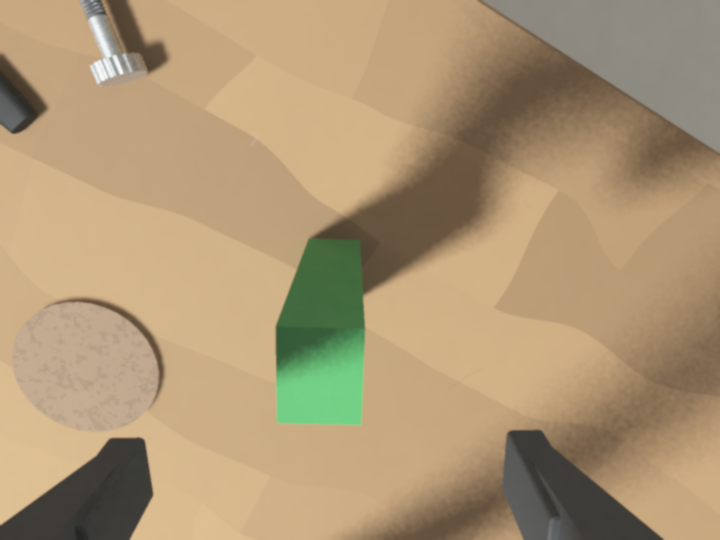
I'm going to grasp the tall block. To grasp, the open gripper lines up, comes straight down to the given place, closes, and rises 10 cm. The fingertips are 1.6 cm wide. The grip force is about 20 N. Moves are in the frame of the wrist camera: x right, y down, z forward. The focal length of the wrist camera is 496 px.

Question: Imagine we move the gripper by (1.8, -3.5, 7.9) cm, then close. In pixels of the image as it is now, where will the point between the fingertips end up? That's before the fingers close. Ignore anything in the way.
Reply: (382, 310)

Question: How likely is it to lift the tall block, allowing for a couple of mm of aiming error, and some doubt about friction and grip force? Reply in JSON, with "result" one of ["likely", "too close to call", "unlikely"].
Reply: {"result": "likely"}

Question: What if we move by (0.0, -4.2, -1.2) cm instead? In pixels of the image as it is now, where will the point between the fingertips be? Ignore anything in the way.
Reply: (324, 310)

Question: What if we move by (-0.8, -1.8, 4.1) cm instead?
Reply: (311, 366)
